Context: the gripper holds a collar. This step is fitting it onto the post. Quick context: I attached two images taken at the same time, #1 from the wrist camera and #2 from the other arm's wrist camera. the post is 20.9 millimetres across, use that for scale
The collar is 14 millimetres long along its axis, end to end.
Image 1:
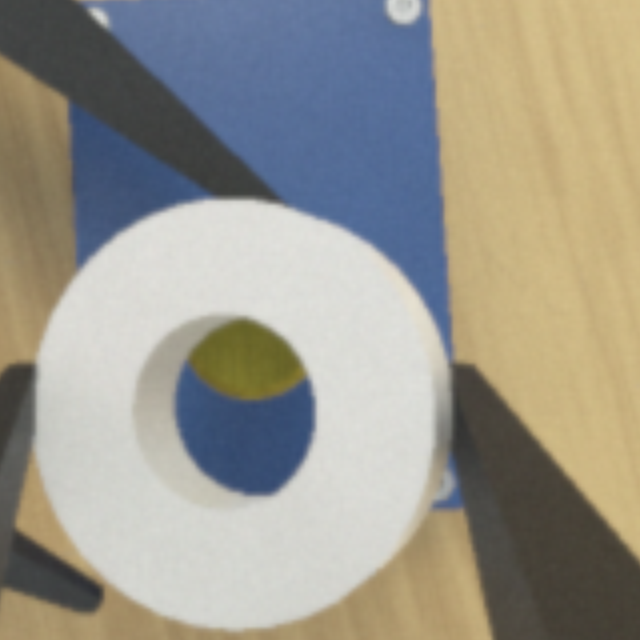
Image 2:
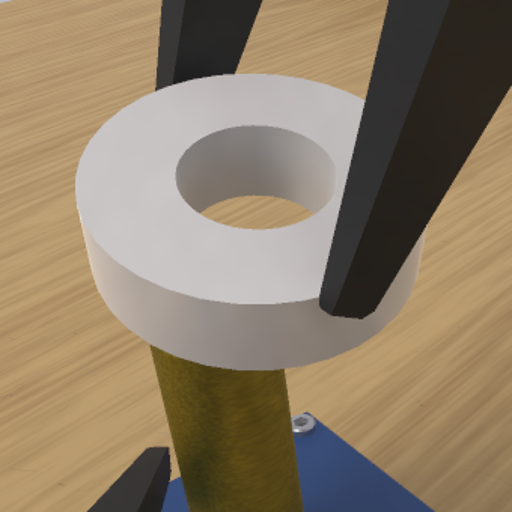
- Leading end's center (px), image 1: (257, 405)
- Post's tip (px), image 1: (252, 326)
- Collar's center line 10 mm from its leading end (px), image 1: (233, 409)
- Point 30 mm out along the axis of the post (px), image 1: (254, 334)
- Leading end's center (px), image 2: (257, 244)
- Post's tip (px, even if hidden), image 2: (210, 313)
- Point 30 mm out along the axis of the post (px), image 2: (176, 130)
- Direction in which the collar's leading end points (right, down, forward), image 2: [-0.07, 0.63, 0.78]
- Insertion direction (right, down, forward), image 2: [0.07, 0.82, 0.56]
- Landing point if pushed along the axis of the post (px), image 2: (264, 290)
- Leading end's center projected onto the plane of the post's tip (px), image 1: (256, 399)
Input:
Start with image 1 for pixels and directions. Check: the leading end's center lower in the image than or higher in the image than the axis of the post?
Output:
Lower
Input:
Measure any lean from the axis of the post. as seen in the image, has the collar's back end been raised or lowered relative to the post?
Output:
it's been raised.
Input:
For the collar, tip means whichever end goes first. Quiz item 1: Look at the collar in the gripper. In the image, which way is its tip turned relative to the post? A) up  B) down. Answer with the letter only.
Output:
B
